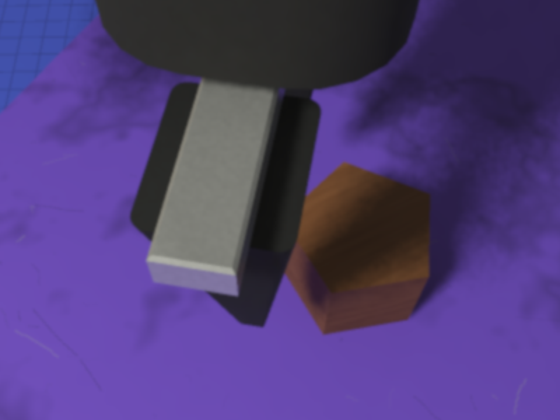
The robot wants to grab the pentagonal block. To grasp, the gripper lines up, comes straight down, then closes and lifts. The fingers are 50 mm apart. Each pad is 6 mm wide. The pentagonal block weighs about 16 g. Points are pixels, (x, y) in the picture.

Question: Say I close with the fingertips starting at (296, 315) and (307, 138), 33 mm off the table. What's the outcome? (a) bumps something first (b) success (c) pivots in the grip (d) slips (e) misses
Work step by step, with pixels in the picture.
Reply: Way in: clear.
Between the pads: nothing. They close 6 mm short of it.
Answer: e
